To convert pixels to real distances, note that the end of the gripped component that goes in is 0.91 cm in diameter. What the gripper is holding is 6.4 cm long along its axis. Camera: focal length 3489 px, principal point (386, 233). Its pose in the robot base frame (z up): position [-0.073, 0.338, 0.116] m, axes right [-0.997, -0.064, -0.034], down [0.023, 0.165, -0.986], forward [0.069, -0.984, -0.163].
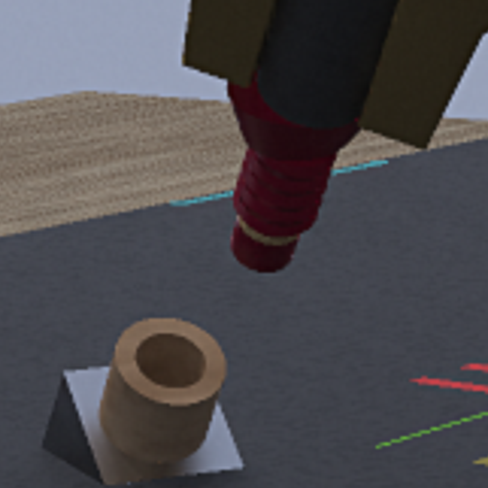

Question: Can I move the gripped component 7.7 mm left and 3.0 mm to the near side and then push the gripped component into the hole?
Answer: Yes. It's already straight, so go ahead.

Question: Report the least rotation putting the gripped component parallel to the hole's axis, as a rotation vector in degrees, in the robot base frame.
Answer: [0, 0, 0]

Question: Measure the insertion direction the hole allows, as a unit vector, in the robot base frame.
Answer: [0.30, -0.57, -0.76]

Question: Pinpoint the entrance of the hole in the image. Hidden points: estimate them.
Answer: (170, 360)

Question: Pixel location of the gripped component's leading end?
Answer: (261, 249)

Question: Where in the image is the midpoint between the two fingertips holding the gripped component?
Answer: (314, 77)

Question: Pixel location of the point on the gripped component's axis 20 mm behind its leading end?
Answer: (291, 152)

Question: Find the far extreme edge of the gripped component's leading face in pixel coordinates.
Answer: (267, 228)

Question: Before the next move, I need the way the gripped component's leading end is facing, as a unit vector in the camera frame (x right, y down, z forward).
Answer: [-0.23, 0.67, 0.71]

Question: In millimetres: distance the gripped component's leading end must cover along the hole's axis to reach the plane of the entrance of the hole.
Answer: 24.4 mm

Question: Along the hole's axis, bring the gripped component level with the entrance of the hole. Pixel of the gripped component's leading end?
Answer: (226, 361)

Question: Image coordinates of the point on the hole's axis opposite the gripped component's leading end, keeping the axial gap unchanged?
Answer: (204, 248)
